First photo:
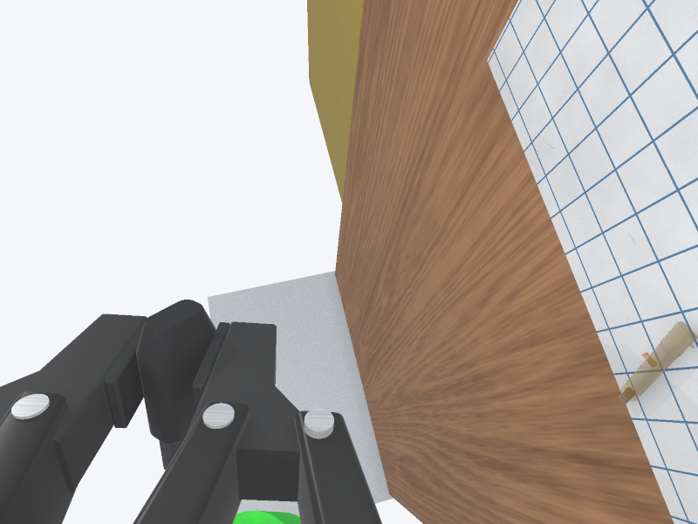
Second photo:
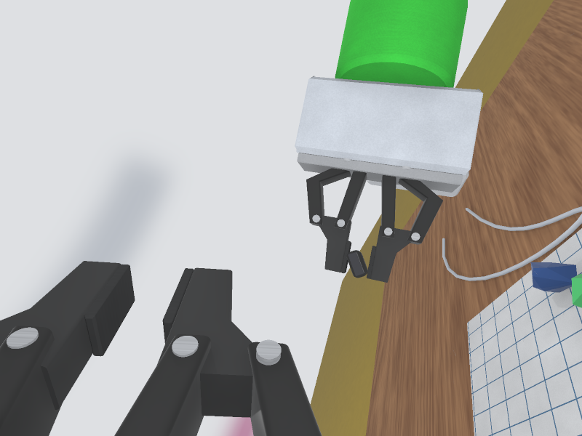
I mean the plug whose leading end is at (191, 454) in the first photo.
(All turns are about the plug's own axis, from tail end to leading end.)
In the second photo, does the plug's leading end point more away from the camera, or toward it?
Toward
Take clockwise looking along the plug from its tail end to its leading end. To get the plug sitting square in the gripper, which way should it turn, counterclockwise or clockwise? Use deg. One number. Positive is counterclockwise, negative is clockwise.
+31
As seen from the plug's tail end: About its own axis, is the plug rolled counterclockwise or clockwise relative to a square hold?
Clockwise
